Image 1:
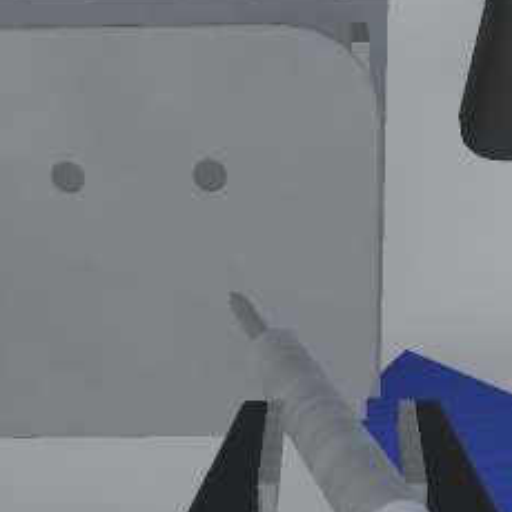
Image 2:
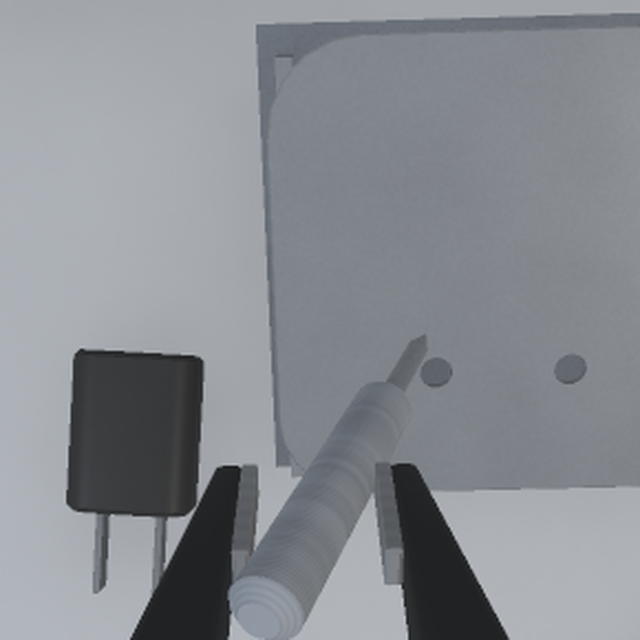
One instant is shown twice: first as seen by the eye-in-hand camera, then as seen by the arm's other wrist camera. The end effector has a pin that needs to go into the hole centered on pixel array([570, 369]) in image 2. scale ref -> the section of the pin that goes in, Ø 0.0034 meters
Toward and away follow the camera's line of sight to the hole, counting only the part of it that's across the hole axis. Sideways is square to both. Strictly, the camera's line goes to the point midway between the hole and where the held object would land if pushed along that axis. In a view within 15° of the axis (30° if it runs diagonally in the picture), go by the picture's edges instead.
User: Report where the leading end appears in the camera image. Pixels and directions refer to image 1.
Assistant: x=231, y=292
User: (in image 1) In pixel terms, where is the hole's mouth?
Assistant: x=68, y=177
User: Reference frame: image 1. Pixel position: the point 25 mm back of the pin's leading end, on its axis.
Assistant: x=272, y=353
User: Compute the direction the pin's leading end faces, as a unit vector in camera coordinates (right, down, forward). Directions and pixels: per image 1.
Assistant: [-0.35, -0.41, 0.84]
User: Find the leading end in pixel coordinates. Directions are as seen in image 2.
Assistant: x=425, y=335
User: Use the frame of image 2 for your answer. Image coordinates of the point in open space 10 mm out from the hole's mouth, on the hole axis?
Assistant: x=585, y=388
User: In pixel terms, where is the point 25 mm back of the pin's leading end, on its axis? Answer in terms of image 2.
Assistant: x=384, y=405
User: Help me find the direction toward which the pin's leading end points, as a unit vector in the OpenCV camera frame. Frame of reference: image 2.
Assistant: [0.35, -0.47, 0.81]
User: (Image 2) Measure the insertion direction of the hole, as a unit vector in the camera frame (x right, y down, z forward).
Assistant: [0.00, -0.39, 0.92]
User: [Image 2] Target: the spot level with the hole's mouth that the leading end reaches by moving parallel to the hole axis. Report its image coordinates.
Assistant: x=413, y=303
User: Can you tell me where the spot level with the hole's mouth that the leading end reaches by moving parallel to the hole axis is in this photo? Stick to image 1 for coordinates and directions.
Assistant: x=241, y=244
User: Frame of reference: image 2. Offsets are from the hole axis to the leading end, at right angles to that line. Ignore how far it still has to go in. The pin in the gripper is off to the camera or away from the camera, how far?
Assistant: To the camera, 28.1 mm.
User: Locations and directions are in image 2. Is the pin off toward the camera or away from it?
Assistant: toward
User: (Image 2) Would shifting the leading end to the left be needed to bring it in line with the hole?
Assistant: No
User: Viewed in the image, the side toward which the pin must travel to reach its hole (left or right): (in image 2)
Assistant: Right
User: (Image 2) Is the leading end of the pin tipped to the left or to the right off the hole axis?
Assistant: Right
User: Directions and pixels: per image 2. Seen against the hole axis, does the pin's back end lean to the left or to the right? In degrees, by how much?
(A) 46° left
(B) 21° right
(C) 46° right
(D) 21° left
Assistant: D
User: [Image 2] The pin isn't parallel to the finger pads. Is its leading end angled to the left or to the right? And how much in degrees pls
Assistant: 20° right
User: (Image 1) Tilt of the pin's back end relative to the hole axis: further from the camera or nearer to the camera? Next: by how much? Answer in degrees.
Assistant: 15° nearer
